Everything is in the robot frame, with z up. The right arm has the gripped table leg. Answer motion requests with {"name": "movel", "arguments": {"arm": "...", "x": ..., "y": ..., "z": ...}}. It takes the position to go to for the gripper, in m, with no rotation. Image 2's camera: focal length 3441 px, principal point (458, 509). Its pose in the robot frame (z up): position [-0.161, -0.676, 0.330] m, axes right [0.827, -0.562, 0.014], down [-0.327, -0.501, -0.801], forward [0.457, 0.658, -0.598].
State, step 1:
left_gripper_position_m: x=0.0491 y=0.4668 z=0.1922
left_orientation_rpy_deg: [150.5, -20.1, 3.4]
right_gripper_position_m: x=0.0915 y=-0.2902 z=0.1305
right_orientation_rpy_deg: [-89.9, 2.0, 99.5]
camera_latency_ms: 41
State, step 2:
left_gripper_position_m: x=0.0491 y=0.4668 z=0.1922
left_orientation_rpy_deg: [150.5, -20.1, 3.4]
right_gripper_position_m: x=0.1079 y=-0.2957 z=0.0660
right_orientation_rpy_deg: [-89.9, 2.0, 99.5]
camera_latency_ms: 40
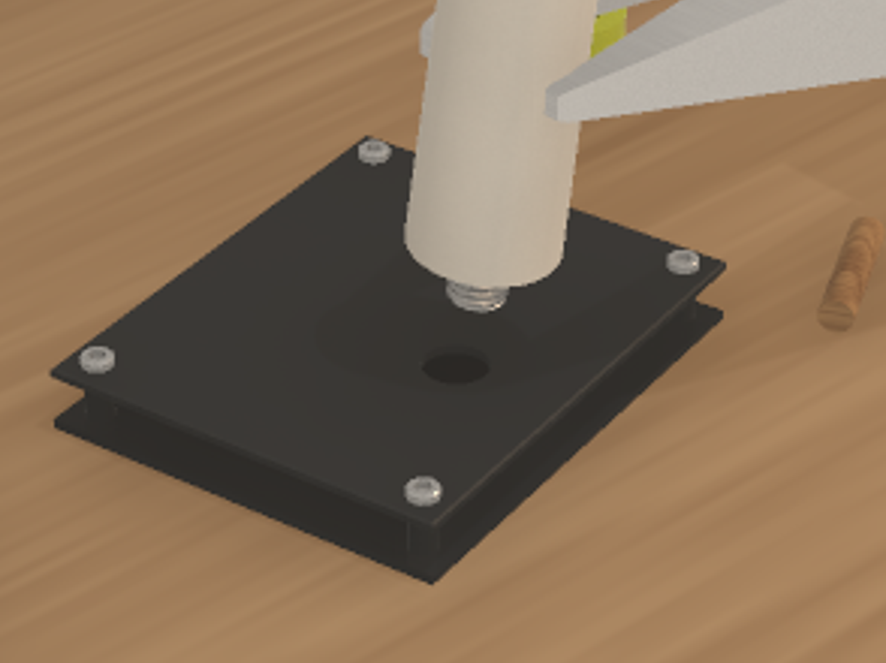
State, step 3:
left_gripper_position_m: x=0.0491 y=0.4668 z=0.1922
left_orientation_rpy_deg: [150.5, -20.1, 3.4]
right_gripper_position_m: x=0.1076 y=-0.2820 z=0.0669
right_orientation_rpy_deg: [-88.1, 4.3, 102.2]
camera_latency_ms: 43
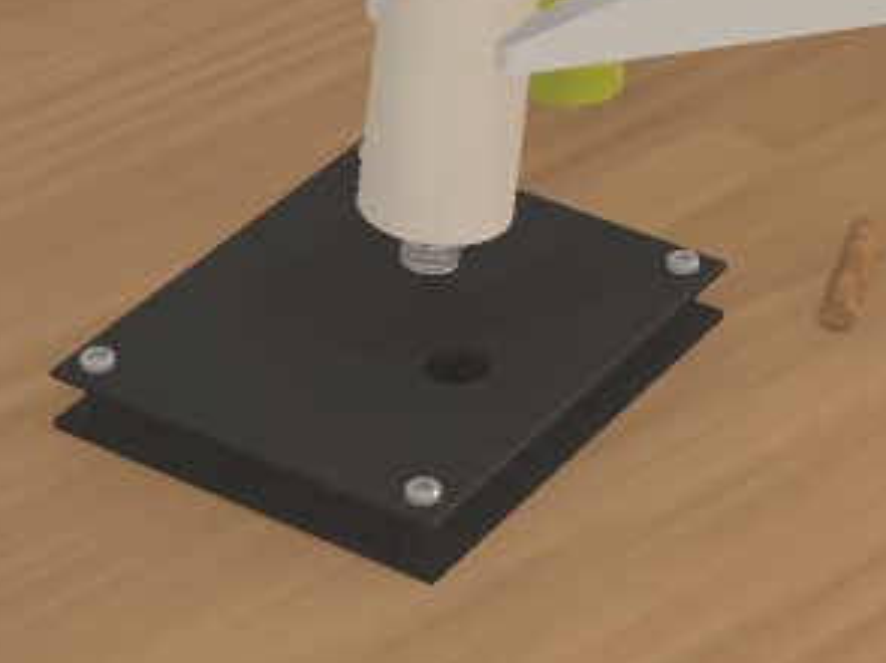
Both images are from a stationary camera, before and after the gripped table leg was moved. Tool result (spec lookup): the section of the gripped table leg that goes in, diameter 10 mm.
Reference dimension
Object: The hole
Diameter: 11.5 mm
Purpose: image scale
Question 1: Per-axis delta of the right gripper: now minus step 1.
x=0.0161 y=0.0082 z=-0.0636
